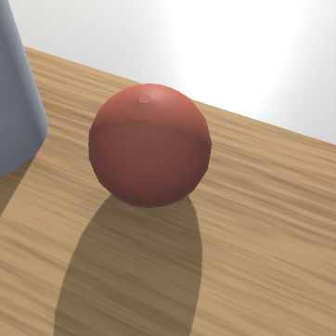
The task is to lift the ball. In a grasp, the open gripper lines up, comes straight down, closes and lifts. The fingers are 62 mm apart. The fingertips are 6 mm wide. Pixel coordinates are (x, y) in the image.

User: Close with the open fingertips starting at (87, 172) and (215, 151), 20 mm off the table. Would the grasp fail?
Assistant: No
